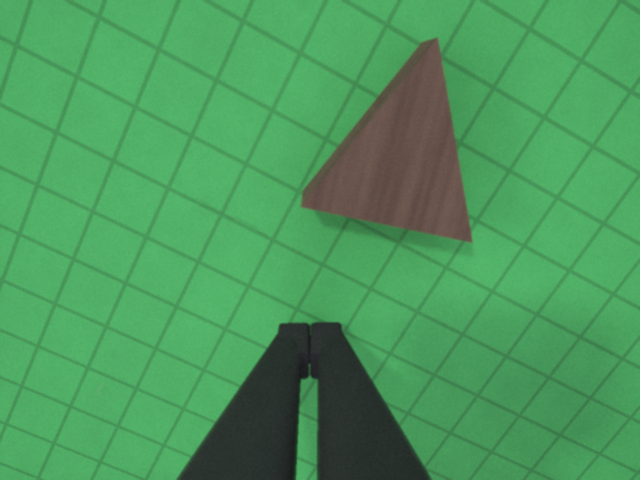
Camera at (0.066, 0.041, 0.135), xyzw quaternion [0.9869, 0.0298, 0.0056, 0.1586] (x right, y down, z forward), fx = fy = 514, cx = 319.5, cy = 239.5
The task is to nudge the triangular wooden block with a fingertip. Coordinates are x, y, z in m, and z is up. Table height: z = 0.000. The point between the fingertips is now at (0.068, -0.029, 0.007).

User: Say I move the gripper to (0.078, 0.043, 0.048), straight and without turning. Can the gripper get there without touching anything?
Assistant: Yes.

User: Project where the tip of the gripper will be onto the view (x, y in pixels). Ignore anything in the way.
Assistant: (393, 64)
